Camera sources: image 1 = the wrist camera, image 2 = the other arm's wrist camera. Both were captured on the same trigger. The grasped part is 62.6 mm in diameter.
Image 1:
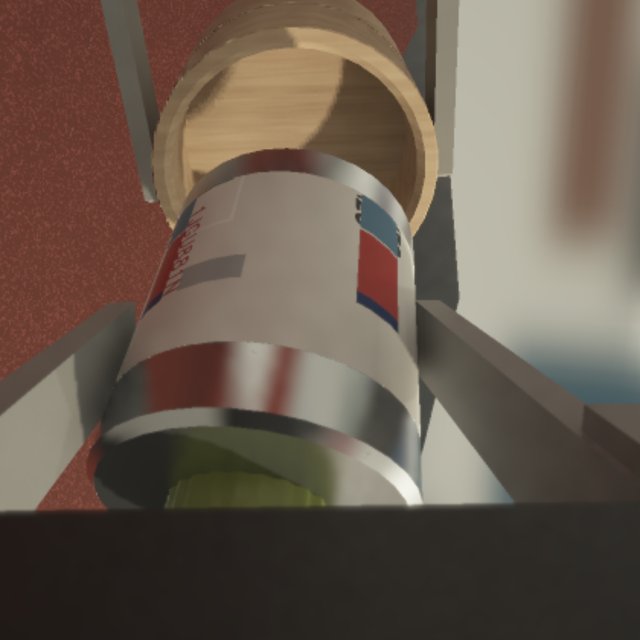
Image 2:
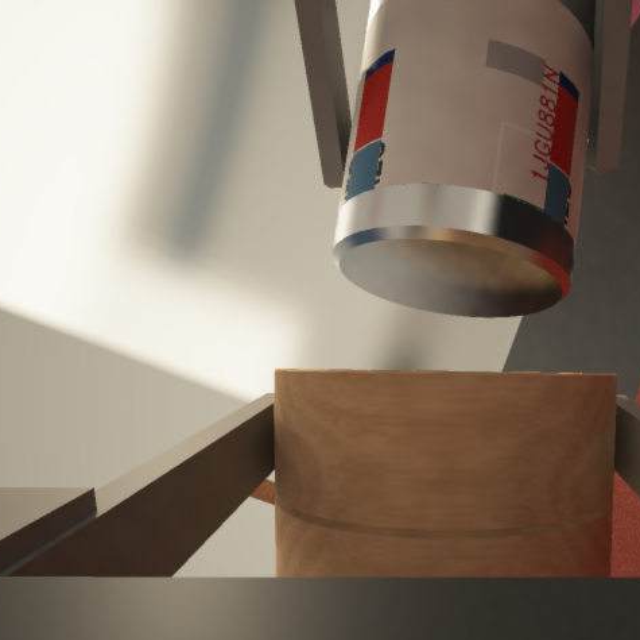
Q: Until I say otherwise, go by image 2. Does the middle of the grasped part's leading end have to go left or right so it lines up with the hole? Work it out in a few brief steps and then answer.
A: Leading end at (450, 285), hole at (446, 371)
Gap along the axis ≈ 22.5 mm
Pushed straight in, it lands at (449, 371)
Its miss has a component of 2.5 px right
Scale that way ≈ 3.85 px/mm
Offset = 2.5 / 3.85 = 0.6 mm
Answer: Left
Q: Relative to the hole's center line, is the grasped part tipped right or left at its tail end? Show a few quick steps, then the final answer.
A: Leading end at (450, 285)
50 mm back along its center line: (473, 109)
If it were straight, that would be at (453, 90)
The difference has a component of 21.7 px right
At about 3.75 px/mm, that's 21.7 / 3.75 = 5.8 mm
Its tail end leans asin(5.8 / 50) = 7° that way, so its leading end points left
Answer: Right
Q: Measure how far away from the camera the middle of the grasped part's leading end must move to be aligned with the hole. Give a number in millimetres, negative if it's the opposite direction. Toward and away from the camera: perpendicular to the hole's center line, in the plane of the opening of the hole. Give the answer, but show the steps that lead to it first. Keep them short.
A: Image 2: leading end at (450, 285), hole at (446, 371)
Image 1: leading end at (294, 246), hole at (294, 180)
Let g be the gap along the axis, d the offset away from image 2's camera, and s the offset to the right in image 2
s ≈ 0.7 mm
In image 2 it looks 22.5 mm out along the axis: 1.0 g = 22.5
In image 1 it looks 17.4 mm out along the axis: 0.42 g + 0.9 d + 0.09 s = 17.4
Solving: g = 22.5 mm, d = 8.8 mm
Answer: -8.8
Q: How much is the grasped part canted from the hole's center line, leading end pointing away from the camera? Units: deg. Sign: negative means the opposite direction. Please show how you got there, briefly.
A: If it were straight, the grasped part would be seen about 99° from end-on
It's seen about 108° from end-on
Its tail end leans 108 - 99 = 9° farther from the camera, so its leading end points closer to the camera
Answer: -9
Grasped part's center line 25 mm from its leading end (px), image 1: (283, 314)
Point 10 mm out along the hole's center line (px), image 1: (294, 196)
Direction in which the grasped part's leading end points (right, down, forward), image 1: [0.11, -0.74, 0.67]
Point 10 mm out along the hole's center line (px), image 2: (447, 330)
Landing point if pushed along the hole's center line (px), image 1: (294, 207)
